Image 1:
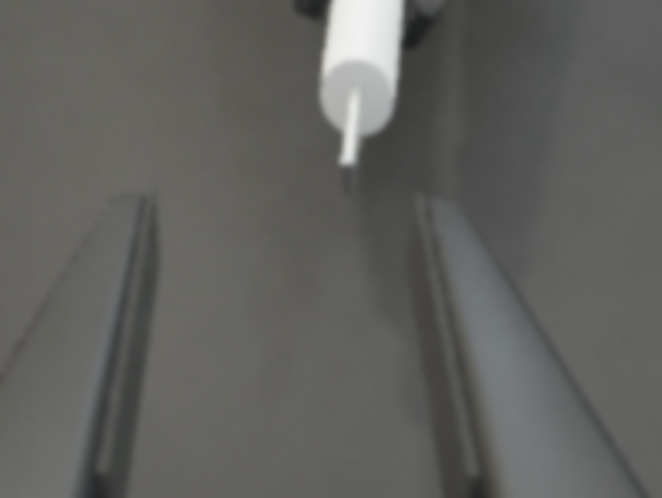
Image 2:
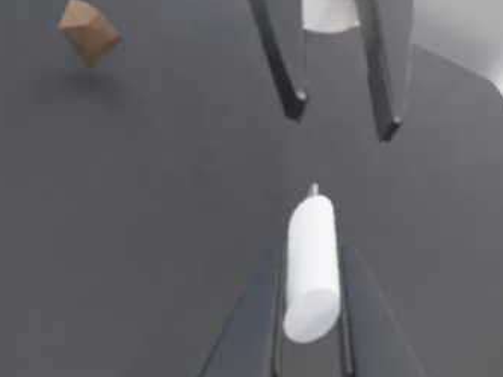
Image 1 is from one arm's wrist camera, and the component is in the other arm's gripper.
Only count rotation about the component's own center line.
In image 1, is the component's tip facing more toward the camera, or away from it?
toward
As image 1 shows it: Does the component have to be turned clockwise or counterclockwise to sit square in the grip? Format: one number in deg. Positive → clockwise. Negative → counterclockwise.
21
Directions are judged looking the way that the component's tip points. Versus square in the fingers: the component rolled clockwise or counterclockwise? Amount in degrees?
clockwise, 21°
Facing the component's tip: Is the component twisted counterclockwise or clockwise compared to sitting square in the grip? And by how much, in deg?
counterclockwise, 21°
